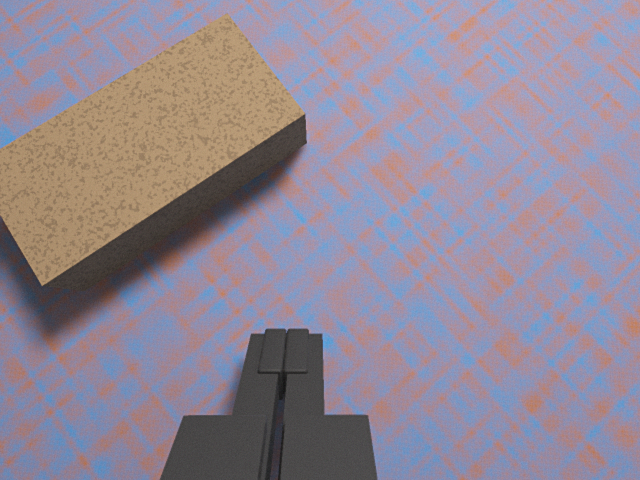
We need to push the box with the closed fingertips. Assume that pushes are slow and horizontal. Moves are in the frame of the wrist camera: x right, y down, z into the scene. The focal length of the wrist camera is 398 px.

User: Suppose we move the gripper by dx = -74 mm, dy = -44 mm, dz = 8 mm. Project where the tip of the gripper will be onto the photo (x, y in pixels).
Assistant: (94, 219)

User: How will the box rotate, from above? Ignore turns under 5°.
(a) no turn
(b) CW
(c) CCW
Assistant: b
